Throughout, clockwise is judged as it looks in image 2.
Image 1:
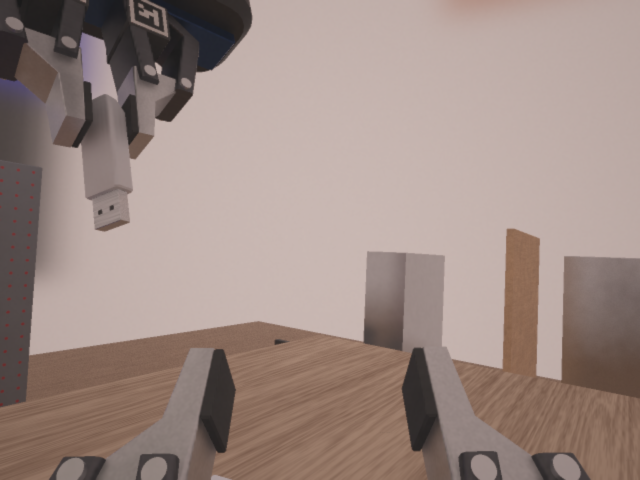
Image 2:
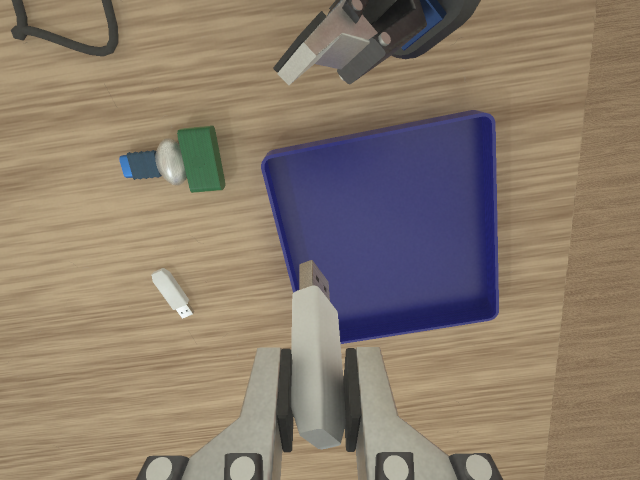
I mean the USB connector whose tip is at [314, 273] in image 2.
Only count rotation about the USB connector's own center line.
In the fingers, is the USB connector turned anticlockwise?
yes

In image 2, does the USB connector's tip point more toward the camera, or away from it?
away
